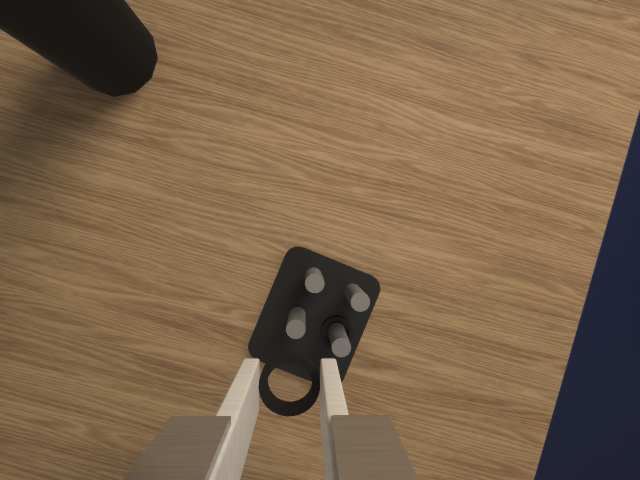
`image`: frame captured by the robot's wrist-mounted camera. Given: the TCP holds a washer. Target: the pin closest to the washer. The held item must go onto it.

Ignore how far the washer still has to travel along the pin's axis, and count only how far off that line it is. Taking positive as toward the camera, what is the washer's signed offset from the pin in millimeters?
+2 mm
